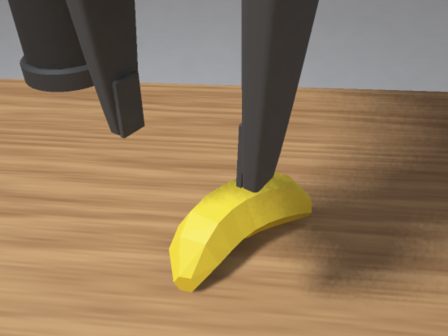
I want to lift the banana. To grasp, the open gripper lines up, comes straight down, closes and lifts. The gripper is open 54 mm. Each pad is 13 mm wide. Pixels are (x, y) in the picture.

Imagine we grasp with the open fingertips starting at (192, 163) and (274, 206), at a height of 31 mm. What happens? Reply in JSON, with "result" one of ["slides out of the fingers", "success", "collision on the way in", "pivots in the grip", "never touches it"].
{"result": "never touches it"}
